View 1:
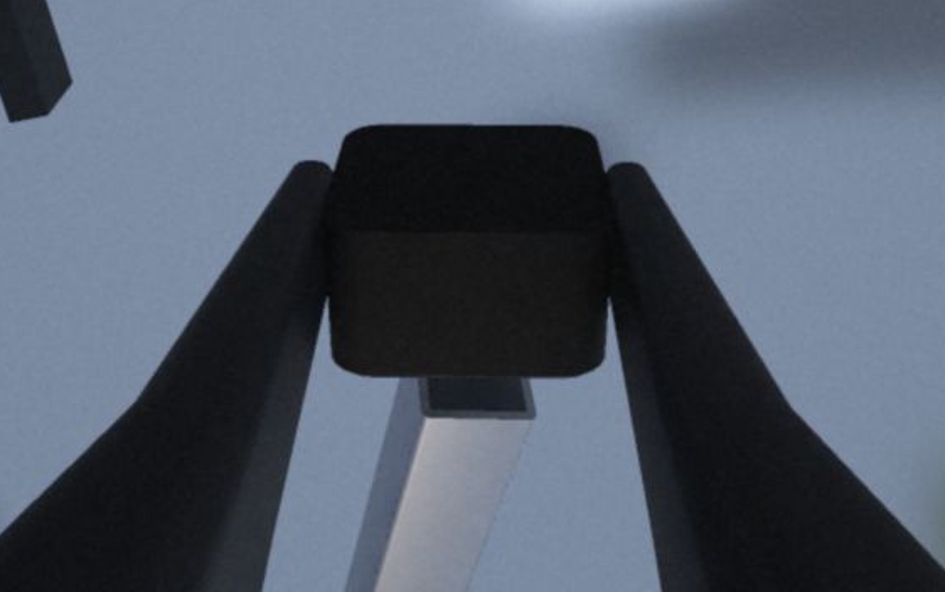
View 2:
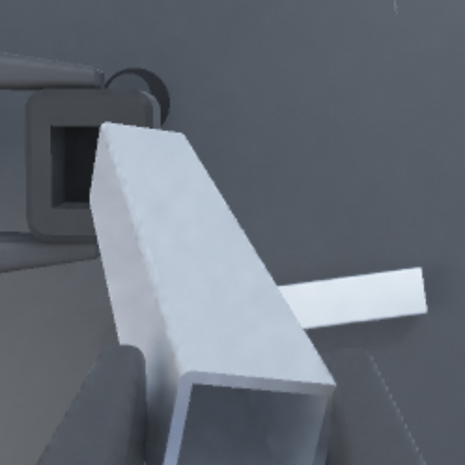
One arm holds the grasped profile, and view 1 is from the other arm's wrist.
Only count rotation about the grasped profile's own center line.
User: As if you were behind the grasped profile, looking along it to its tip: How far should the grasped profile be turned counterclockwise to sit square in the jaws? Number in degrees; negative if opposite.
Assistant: 11
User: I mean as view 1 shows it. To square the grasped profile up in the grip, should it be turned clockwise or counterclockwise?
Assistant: clockwise
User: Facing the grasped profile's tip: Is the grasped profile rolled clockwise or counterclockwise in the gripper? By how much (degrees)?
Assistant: 11° counterclockwise
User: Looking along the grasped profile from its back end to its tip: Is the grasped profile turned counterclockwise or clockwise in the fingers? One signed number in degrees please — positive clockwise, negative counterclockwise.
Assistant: 11
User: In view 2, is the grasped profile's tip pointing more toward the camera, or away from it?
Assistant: away
